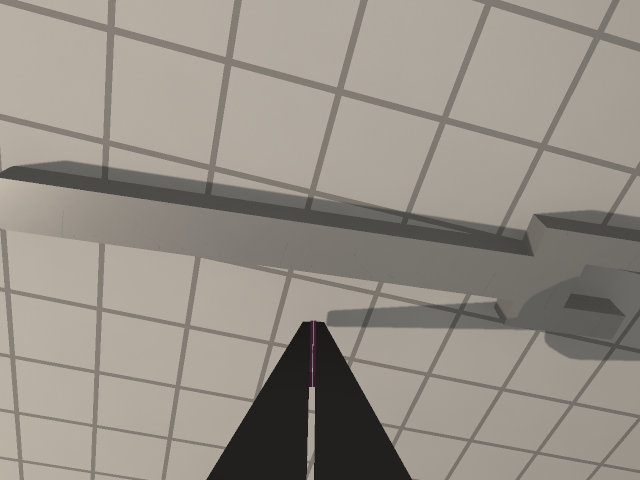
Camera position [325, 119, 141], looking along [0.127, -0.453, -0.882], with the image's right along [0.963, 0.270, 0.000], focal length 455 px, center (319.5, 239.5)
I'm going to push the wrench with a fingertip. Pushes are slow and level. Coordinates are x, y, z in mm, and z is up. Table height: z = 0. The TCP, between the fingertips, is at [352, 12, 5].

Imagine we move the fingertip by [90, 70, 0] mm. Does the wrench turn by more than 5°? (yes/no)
yes
